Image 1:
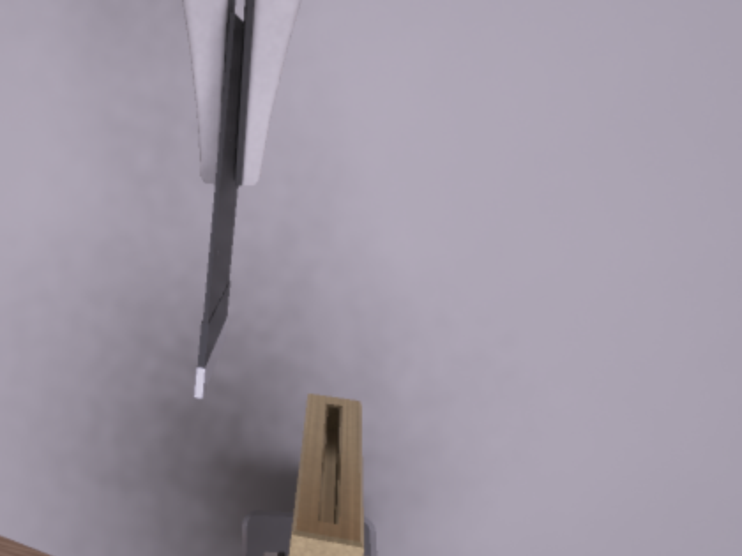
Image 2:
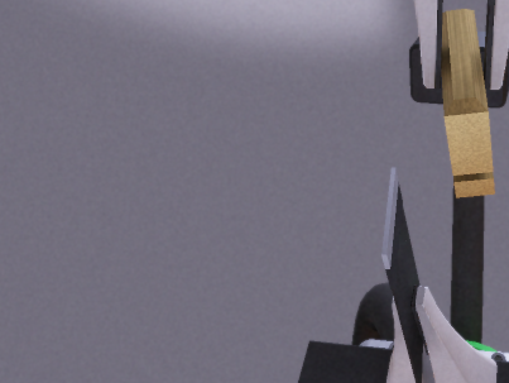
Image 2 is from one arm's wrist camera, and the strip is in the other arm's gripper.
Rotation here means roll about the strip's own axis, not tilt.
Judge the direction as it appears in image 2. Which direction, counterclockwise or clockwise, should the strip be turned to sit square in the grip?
clockwise

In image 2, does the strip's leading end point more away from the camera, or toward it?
toward
